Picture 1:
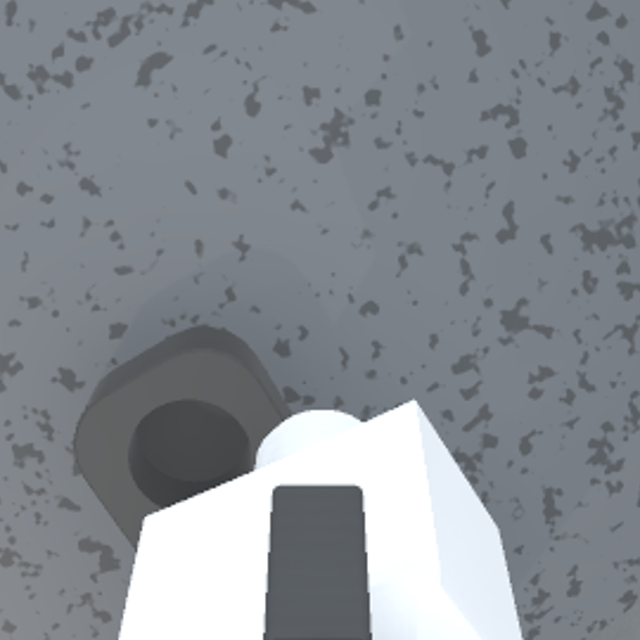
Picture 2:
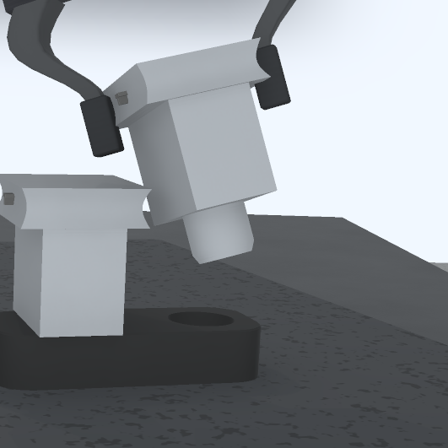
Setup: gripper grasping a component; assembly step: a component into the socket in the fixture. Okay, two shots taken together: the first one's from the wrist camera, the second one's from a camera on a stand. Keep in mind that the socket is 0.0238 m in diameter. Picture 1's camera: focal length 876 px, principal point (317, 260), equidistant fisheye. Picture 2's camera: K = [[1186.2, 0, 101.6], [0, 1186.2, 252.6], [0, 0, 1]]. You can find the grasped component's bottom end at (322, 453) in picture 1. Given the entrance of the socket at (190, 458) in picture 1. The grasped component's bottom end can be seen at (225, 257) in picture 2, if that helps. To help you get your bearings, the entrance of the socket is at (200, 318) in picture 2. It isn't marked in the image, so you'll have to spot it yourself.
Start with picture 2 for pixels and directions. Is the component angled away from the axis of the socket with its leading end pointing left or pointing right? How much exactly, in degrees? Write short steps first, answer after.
Leading end at (225, 257)
50 mm back along its center line: (187, 111)
If it were straight, that would be at (234, 105)
The difference has a component of 46.6 px left
At about 3.06 px/mm, that's 46.6 / 3.06 = 15.2 mm
Its rear end leans asin(15.2 / 50) = 18° that way, so its leading end points right
=> 18° right

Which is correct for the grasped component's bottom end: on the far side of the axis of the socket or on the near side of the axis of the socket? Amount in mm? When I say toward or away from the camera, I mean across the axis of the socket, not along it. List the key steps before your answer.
Picture 2: leading end at (225, 257), socket at (200, 318)
Picture 1: leading end at (322, 453), socket at (190, 458)
Let g be the gap along the axis, d the offset away from picture 2's camera, and s the offset to the right in picture 2
s ≈ 7.3 mm
In picture 2 it looks 20.7 mm out along the axis: 0.98 g + 0.21 d = 20.7
In picture 1 it looks 20.8 mm across the axis (right is positive): -0.96 d - 0.27 s = 20.8
Solving: g = 26.2 mm, d = -23.7 mm
=> 23.7 mm to the near side

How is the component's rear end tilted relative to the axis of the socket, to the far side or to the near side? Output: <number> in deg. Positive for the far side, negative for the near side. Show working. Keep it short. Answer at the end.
If it were straight, the component would be seen about 81° from end-on
It's seen about 89° from end-on
Its rear end leans 89 - 81 = 8° to the far side, so its leading end points to the near side
=> 8
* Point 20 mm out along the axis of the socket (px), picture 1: (185, 501)
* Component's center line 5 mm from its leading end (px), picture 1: (322, 474)
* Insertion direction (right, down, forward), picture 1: [-0.10, -0.15, 0.98]
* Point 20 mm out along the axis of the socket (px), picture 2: (203, 263)
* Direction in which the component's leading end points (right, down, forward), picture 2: [0.25, 0.97, -0.02]
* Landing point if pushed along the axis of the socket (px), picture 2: (221, 334)
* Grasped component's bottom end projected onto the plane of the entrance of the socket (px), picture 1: (307, 403)

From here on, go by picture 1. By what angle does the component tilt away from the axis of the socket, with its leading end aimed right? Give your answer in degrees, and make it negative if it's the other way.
7

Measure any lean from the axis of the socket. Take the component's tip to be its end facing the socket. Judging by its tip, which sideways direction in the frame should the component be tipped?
Left
